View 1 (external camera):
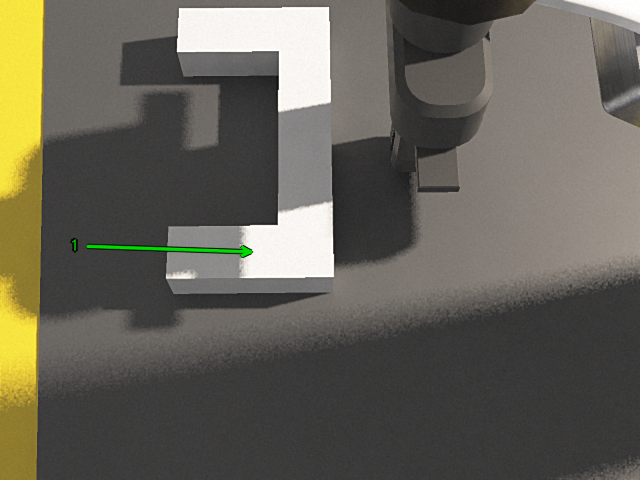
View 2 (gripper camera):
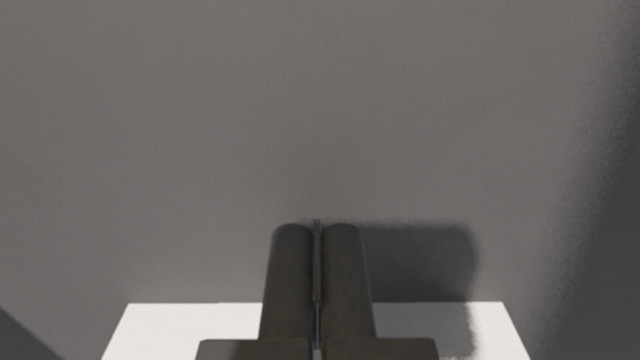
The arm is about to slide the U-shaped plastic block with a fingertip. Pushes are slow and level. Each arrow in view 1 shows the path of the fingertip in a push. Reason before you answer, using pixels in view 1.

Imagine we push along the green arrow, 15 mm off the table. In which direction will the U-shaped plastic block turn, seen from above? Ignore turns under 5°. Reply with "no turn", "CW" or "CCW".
Center of mass: (273, 146)
Path: (88, 246) to (250, 251)
Looking along the push, its line passes 61 mm right of the center of mass.
Pushing on the right turns it counterclockwise.
Answer: CCW
